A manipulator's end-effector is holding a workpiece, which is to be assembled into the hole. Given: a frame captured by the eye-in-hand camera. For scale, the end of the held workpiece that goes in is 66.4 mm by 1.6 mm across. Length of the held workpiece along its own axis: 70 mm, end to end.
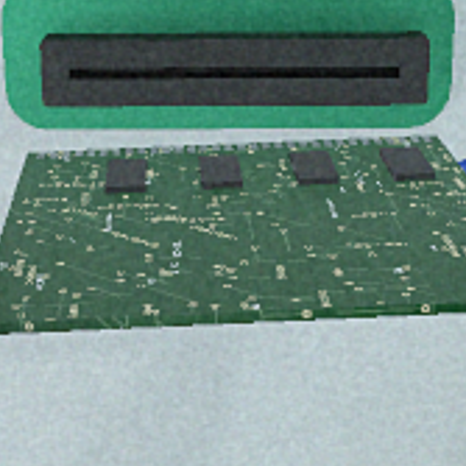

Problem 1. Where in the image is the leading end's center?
(232, 148)

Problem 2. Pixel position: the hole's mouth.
(234, 73)

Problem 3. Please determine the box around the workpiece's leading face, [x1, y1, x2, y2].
[35, 134, 429, 161]

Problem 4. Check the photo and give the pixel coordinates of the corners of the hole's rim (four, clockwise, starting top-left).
(72, 69), (397, 67), (396, 77), (73, 79)

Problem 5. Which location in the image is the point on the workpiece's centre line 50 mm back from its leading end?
(254, 255)

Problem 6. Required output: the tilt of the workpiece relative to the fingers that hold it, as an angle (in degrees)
0°

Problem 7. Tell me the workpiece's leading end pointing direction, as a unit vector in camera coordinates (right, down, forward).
[-0.03, -0.33, 0.94]

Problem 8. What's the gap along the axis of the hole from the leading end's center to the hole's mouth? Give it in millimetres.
Hard to tell from nearly end-on: probably 42 to 70 mm. A side view would help.

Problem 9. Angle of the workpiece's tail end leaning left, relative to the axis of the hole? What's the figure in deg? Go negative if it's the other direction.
-3

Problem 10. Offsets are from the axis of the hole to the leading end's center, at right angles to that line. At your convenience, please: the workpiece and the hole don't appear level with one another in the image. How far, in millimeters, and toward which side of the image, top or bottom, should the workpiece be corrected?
Toward the bottom, 1 mm

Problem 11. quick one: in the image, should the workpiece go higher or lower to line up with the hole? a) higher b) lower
b
